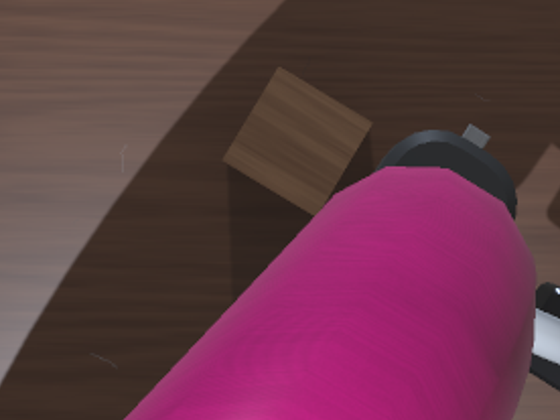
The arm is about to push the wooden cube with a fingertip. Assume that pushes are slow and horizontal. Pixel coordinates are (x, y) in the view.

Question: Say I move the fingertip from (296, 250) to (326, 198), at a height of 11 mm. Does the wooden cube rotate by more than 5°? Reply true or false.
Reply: true
